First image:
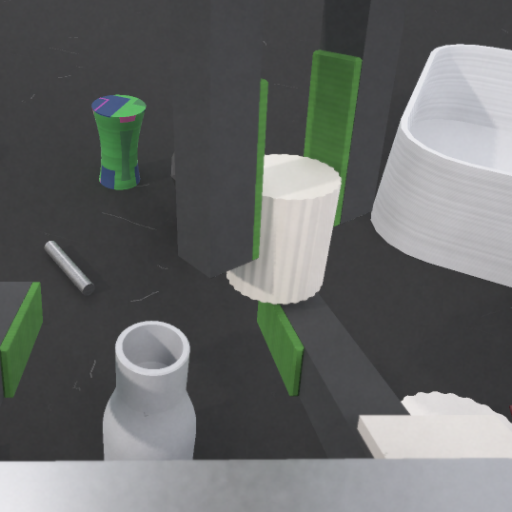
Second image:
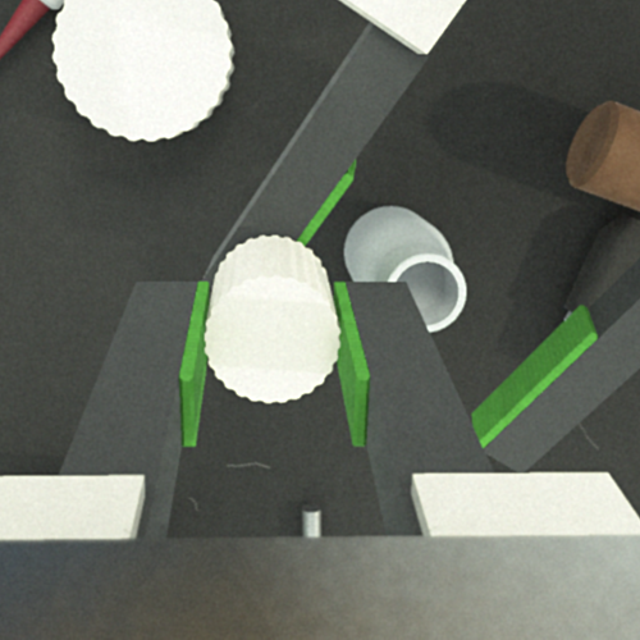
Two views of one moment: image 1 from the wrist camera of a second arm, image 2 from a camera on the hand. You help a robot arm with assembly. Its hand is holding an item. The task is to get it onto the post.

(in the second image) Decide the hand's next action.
Swing the item's back end 5° toward the top of the picture, pivoting on its leading end. Move the item 32.4 mm right and 2.9 mm toward the bottom of the picture. Then push it straight on.
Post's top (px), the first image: (152, 346)
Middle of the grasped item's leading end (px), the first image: (273, 275)
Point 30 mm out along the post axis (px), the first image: (157, 238)
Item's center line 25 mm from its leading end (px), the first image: (285, 179)
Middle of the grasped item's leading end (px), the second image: (271, 291)
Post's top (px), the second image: (426, 293)
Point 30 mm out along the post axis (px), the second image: (460, 333)
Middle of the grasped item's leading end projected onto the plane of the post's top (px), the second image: (270, 281)
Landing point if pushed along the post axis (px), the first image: (267, 302)

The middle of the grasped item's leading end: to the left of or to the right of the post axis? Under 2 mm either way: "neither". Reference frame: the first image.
Right
